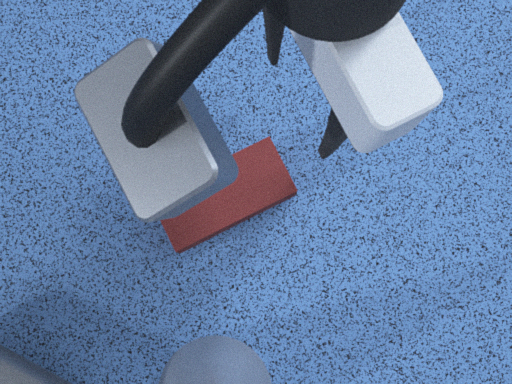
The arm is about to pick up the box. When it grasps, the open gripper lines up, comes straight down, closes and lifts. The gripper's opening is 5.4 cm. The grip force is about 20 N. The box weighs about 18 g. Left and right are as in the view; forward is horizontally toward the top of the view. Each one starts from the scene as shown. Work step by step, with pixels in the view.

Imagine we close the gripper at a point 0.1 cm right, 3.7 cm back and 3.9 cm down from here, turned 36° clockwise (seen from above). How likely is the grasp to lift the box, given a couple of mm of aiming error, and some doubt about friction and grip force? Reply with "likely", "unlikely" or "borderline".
Open fingertips: [289, 225] and [301, 139]
Their height above the table: 0.9 cm
Way in: clear.
The fingers overlap it by 1.5 cm from their tips.
They meet a corner or a slope.
That's too steep for friction to hold.
Answer: unlikely

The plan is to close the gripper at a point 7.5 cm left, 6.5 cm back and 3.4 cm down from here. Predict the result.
Open fingertips: [151, 187] and [190, 266]
Their height above the table: 1.3 cm
Way in: clear.
The fingers overlap it by 1.0 cm from their tips.
Width at the pads: 3.6 cm
Once gripped, the pads press on it head-on.
Weight: about 18 g
Center of mass: [224, 195], 3.7 cm horizontally from the middle of where it's gripped
The pads can hold that.
Answer: It's held firmly, and lifts cleanly.
